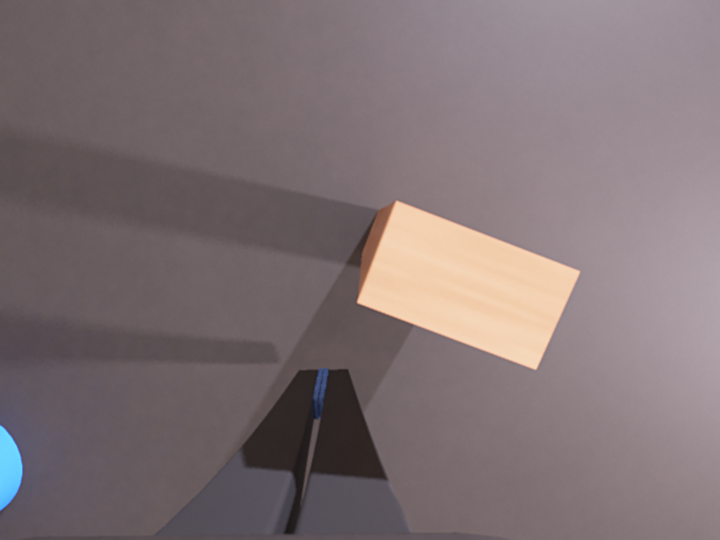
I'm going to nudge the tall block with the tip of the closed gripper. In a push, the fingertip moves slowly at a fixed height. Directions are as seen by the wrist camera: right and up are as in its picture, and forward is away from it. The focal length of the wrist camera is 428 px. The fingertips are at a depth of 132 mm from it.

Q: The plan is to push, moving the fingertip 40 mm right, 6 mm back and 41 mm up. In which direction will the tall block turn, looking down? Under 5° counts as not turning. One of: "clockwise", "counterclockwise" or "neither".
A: counterclockwise
